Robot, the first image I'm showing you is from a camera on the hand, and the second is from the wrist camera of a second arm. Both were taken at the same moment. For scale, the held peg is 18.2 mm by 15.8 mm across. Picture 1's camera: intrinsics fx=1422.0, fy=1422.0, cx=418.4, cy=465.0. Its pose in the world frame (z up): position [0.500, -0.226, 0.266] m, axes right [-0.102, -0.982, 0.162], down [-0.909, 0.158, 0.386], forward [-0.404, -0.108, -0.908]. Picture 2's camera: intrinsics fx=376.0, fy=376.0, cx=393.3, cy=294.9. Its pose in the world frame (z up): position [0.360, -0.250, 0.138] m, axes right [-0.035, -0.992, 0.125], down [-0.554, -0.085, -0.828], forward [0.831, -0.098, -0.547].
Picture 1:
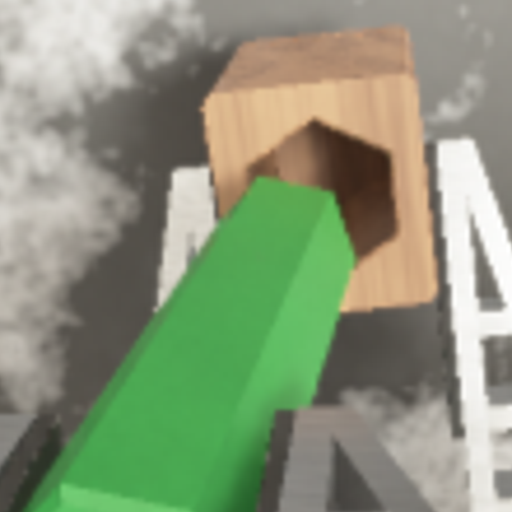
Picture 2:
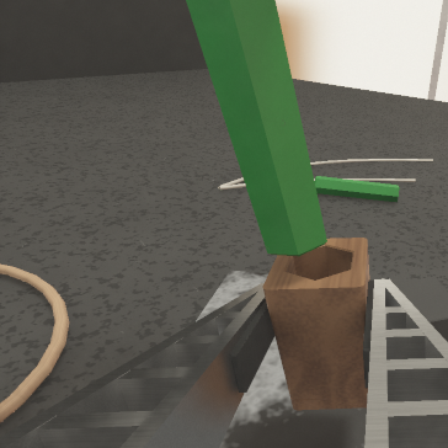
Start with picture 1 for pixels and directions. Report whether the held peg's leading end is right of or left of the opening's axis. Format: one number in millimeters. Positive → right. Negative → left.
-4.6

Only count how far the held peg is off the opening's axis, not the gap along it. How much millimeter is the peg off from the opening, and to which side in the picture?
4.6 mm to the left

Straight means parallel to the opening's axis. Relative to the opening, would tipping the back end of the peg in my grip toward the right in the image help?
Yes

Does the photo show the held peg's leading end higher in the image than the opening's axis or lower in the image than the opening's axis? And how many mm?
lower, 3.4 mm

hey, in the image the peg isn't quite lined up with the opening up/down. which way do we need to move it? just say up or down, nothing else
up

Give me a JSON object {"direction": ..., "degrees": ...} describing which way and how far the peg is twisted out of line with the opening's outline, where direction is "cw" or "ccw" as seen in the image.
{"direction": "ccw", "degrees": 12}

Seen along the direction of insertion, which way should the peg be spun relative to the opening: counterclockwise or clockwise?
It should be spun clockwise.

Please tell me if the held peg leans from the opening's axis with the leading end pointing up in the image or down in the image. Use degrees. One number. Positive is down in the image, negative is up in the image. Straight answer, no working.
-1
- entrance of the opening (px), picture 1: [323, 201]
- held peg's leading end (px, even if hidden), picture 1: [285, 242]
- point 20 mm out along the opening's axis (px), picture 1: [316, 242]
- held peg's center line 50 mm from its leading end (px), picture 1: [211, 394]
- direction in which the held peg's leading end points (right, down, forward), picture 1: [0.05, -0.43, 0.90]
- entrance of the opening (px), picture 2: [320, 260]
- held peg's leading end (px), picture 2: [297, 243]
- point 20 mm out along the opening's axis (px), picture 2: [311, 193]
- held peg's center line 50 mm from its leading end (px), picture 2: [238, 19]
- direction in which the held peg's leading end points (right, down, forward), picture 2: [0.09, 0.82, 0.57]
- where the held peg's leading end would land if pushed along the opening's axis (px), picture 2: [301, 266]
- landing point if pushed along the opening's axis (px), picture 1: [288, 228]
